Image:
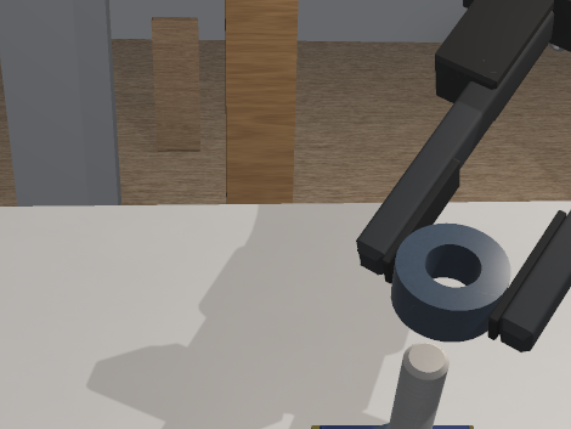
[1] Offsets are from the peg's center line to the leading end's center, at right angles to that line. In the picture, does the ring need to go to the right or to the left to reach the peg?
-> It needs to go to the left.

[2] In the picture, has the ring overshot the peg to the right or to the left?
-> It has overshot to the right.

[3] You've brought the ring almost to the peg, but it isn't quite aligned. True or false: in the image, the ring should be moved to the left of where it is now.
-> True

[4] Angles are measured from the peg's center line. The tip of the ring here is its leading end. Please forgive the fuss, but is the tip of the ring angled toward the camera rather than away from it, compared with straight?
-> No

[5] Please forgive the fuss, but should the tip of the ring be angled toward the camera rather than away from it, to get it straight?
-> Yes

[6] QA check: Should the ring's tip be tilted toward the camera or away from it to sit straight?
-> The tip should be tilted 2° toward the camera.

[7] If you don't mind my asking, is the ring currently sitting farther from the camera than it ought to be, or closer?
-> farther

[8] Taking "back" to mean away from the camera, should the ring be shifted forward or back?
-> forward

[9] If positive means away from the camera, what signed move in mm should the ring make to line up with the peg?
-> -2.9 mm
